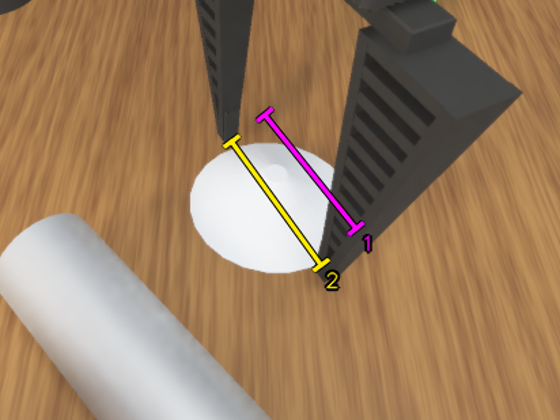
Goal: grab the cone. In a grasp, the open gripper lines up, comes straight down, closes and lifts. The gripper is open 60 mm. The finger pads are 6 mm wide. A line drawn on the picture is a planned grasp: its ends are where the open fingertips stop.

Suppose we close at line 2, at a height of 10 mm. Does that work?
No
